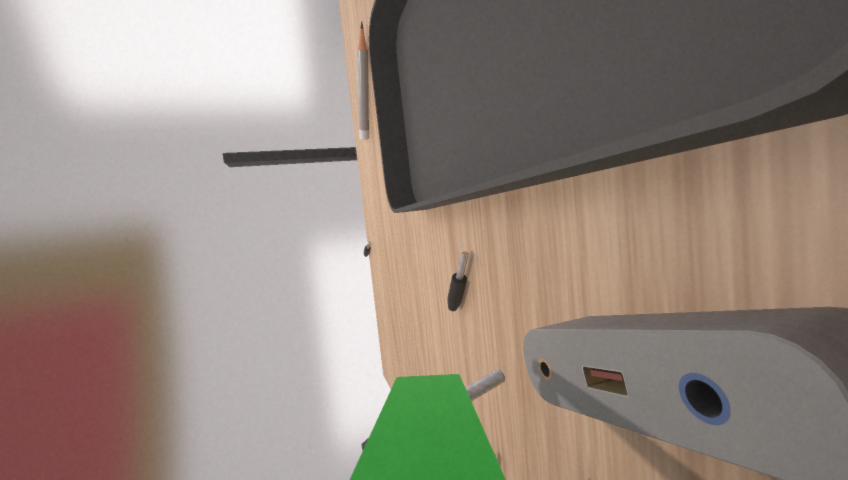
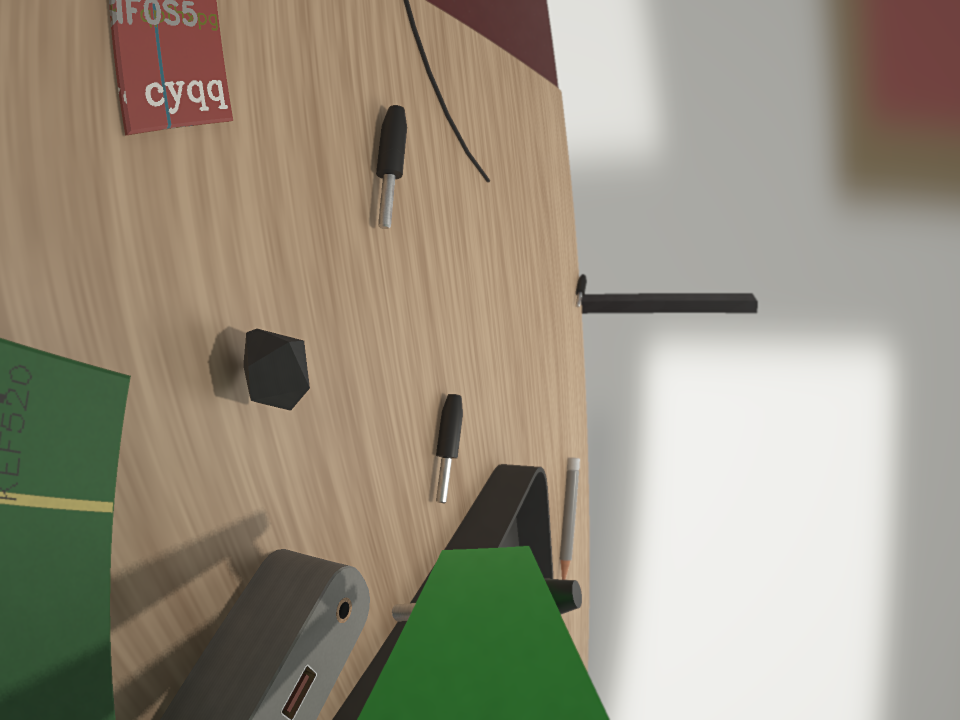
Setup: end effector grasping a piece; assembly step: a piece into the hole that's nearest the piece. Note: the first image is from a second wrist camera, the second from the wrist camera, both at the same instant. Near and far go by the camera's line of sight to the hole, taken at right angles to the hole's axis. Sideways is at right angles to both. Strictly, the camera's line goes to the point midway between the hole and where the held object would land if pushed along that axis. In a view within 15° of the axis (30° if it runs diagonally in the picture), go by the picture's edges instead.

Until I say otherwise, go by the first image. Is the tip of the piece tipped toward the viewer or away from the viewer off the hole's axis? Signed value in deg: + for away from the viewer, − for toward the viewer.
-12
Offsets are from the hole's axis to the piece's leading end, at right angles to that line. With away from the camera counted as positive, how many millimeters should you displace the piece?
-2.9 mm
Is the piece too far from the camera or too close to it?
Too far from the camera, by 2.9 mm.
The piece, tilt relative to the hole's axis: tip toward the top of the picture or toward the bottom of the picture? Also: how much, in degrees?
up, 14°
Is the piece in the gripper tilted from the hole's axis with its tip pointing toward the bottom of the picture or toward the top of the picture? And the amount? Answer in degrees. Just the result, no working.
up, 14°
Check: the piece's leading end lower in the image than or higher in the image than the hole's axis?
higher
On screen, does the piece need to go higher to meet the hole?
No
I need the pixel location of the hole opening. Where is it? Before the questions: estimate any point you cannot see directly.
(545,369)
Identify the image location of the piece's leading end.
(502,374)
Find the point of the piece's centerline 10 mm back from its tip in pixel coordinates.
(472,391)
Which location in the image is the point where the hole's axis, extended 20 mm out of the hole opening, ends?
(483,386)
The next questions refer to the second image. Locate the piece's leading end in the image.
(395,612)
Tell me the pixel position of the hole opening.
(344,610)
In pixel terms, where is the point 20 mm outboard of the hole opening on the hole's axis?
(420,630)
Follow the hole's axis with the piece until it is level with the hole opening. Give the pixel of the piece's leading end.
(351,601)
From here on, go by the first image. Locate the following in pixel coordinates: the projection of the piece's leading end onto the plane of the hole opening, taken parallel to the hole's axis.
(537,364)
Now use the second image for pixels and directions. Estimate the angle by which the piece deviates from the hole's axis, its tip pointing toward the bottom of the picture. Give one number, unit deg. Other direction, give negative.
+14
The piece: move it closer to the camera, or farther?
Closer
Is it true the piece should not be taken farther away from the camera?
Yes
